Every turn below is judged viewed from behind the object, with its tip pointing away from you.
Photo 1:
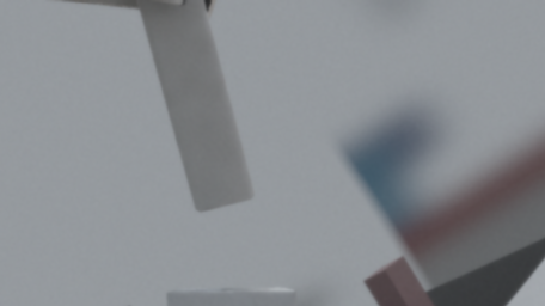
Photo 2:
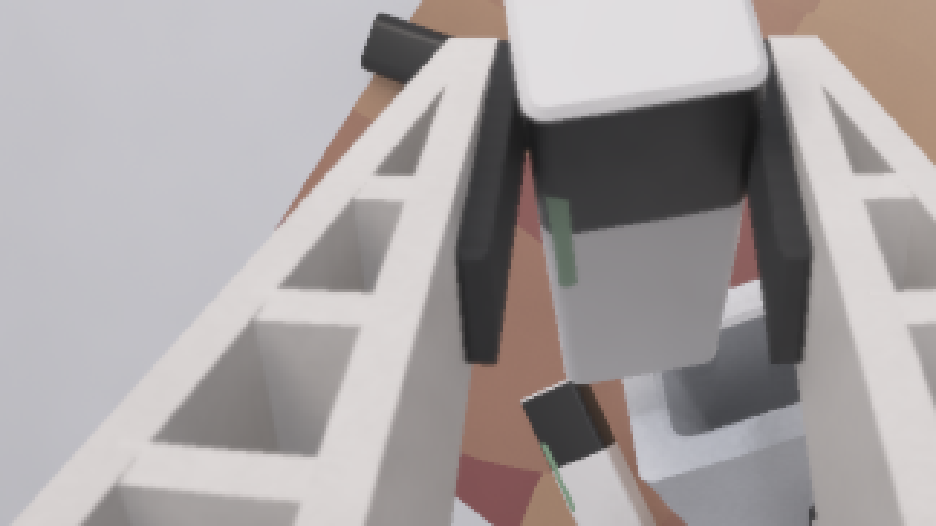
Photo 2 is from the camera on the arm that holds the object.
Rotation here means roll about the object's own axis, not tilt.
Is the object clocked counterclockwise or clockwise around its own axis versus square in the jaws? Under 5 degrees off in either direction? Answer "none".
counterclockwise
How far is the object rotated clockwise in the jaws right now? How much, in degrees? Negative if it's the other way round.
-10
